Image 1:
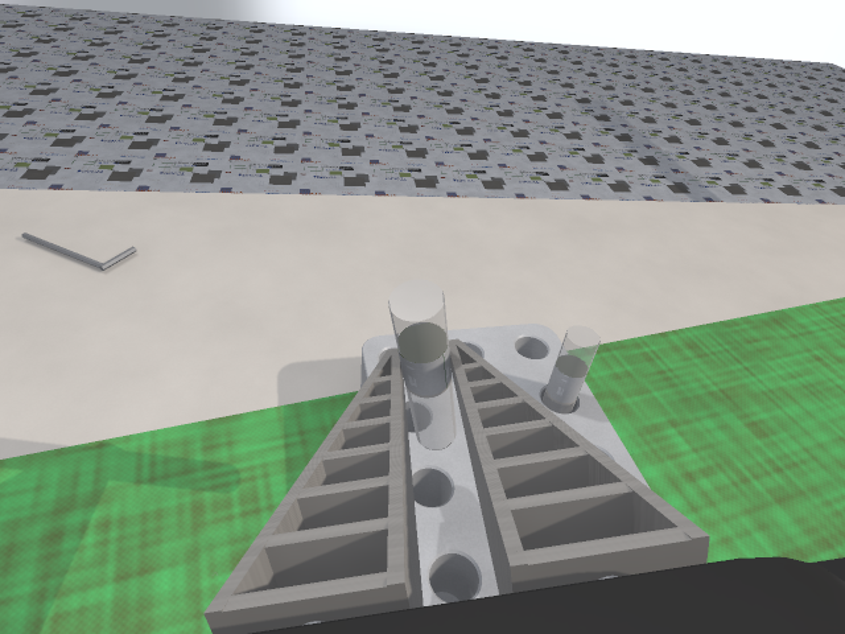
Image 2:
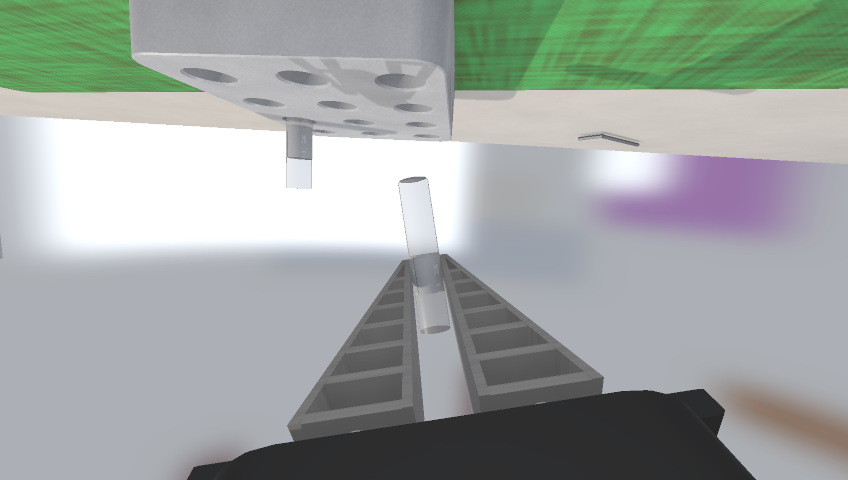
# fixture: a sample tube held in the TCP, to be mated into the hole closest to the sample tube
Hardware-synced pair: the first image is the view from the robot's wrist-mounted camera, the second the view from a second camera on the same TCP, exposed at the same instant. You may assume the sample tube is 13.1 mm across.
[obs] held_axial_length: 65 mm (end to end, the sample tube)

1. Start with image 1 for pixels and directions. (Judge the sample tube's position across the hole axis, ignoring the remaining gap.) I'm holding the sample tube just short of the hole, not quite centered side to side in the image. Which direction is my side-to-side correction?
Rightward.
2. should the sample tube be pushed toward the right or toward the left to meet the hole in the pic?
toward the right
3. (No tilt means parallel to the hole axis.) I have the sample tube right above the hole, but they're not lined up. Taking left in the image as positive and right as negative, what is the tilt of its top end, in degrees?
9°
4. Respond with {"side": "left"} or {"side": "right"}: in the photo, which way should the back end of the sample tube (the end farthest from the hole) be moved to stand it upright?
{"side": "right"}
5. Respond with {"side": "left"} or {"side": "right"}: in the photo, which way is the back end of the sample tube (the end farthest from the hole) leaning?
{"side": "left"}
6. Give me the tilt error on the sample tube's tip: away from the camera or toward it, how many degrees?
Away from the camera, 12°
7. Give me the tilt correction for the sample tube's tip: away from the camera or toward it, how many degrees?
Toward the camera, 12°
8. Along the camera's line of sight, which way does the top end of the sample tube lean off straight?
Toward the camera
